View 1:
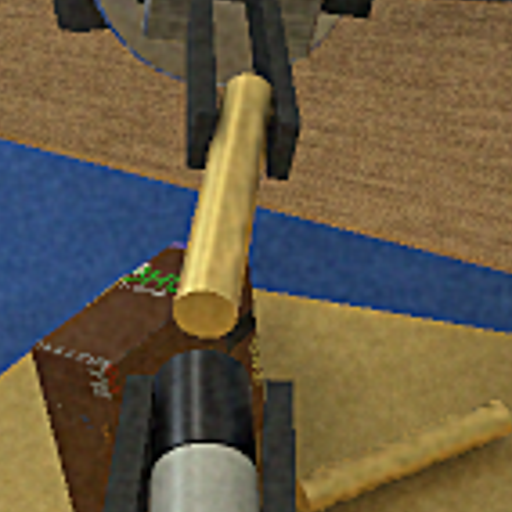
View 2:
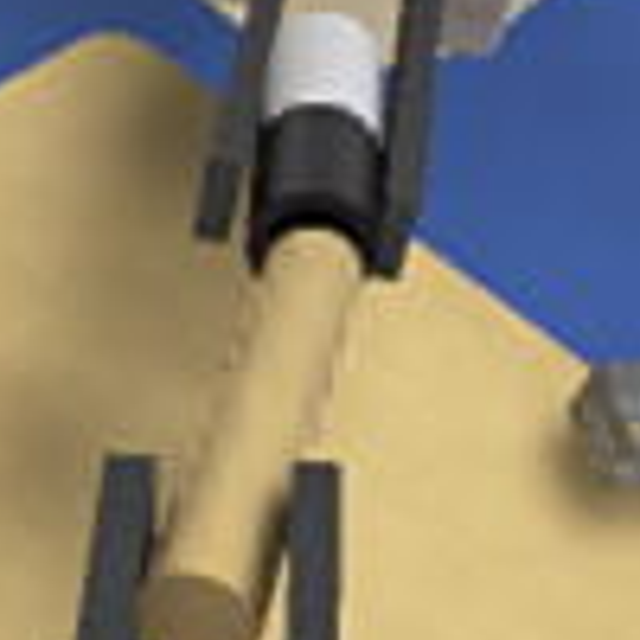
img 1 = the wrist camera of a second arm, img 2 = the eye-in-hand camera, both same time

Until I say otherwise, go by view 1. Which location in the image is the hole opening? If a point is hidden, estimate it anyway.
(202, 387)
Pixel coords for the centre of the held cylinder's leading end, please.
(204, 314)
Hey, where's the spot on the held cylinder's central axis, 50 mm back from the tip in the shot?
(238, 142)
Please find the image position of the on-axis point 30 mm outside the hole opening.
(200, 280)
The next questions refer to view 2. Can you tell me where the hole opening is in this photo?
(311, 249)
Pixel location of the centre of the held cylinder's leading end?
(313, 274)
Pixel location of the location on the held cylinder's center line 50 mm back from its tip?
(231, 519)
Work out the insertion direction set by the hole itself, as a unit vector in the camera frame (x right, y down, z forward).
[0.10, -0.69, 0.72]
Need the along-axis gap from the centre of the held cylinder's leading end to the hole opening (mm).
12.9 mm
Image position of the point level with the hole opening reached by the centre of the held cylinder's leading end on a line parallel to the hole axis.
(316, 211)
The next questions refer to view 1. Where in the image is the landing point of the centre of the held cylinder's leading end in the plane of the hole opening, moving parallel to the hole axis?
(205, 363)
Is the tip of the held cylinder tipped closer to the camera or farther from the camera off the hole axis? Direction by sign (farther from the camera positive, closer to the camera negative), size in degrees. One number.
6.5
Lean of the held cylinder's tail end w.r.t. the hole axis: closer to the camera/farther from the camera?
closer
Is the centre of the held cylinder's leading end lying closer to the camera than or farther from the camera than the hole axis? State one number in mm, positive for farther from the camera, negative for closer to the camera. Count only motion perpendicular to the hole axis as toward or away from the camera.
-5.1
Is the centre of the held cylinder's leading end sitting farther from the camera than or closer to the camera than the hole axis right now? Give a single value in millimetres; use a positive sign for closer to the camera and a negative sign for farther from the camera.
5.1
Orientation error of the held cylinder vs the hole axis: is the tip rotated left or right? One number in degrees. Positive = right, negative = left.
-8.7
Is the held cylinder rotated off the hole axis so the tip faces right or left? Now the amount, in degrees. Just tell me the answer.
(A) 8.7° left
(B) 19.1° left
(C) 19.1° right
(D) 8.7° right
A
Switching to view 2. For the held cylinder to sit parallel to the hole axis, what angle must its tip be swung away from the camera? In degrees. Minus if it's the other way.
-8.0
